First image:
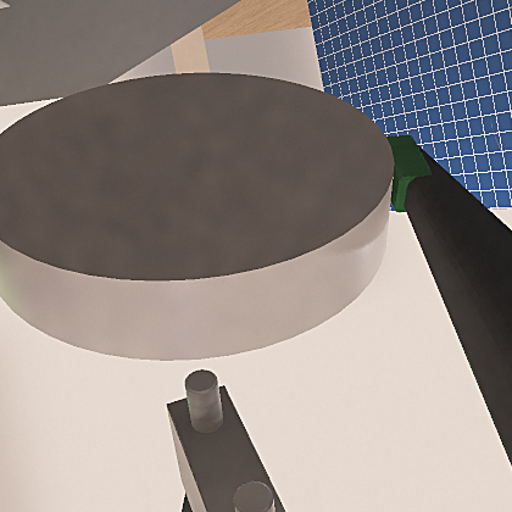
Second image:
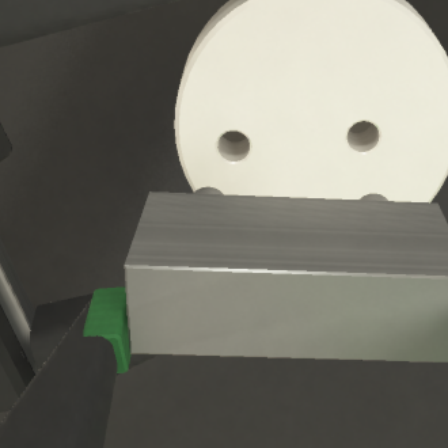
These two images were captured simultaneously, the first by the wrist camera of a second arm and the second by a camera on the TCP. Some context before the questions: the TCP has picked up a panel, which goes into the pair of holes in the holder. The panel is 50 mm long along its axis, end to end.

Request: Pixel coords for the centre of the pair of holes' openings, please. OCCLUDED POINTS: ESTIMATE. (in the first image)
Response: [182, 243]
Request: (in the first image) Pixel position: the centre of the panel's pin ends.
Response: [224, 433]
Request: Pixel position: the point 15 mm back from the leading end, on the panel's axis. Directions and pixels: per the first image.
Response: [230, 474]
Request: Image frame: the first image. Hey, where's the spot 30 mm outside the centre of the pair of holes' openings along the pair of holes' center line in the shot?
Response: [191, 353]
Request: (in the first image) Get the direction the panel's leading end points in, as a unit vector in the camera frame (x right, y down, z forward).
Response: [-0.12, -0.84, -0.52]
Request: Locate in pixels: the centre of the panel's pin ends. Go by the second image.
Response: [291, 207]
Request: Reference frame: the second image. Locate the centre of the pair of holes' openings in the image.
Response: [298, 142]
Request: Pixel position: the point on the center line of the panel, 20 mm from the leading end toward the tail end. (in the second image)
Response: [293, 244]
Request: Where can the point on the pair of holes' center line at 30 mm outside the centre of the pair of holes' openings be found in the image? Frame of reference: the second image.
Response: [303, 186]
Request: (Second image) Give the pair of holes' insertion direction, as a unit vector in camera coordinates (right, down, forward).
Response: [-0.04, -0.56, 0.83]
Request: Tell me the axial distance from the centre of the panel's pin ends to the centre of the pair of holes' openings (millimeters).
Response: 53.5
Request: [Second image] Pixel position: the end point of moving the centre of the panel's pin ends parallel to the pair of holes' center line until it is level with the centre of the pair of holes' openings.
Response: [284, 122]
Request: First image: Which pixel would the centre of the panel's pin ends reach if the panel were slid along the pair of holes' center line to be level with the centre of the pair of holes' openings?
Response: [215, 248]
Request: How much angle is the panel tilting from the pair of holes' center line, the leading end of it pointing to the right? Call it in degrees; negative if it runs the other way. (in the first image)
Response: -3.6
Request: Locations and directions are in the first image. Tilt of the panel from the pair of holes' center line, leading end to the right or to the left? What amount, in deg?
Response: 3.6° left
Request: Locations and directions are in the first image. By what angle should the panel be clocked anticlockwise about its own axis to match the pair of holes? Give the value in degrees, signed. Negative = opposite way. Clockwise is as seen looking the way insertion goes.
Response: 6.8
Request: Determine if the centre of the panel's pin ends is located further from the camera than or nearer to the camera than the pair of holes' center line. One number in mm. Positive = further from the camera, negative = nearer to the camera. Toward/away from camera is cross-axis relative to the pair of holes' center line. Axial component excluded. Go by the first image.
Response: -2.5
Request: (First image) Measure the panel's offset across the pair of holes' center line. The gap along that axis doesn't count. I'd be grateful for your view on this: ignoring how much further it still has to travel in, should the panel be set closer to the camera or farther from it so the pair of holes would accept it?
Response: farther
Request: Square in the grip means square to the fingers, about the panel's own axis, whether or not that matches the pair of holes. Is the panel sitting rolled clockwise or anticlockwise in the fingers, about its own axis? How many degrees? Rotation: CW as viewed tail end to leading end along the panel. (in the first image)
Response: 6.8° clockwise
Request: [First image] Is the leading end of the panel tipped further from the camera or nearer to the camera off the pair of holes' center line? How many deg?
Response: 0.3° nearer
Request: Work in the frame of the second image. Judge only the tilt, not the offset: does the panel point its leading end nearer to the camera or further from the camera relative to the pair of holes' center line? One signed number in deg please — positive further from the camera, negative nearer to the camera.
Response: 3.6
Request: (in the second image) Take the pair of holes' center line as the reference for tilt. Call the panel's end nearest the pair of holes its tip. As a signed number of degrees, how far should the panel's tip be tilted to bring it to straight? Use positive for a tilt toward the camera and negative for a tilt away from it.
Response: +3.6°
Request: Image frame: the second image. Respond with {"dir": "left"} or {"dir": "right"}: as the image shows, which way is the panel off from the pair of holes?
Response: {"dir": "left"}
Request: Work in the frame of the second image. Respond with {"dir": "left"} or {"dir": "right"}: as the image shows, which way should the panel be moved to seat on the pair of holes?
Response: {"dir": "right"}
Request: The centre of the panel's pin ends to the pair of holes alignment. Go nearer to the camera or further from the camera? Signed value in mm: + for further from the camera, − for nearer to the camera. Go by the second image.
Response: 6.0
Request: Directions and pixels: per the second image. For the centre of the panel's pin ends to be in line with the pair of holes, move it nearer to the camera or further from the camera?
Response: further
